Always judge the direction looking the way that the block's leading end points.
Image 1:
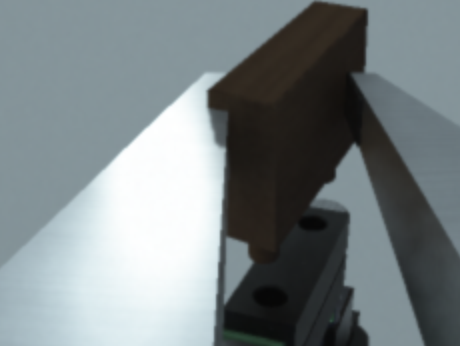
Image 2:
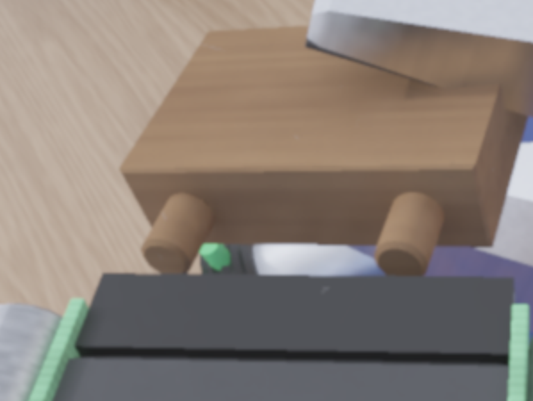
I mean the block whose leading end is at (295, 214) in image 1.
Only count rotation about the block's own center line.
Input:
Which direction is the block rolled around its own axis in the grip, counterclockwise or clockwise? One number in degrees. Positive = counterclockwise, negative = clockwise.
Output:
-28
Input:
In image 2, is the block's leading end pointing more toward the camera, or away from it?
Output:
Toward
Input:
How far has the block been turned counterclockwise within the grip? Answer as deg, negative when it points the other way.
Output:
-28
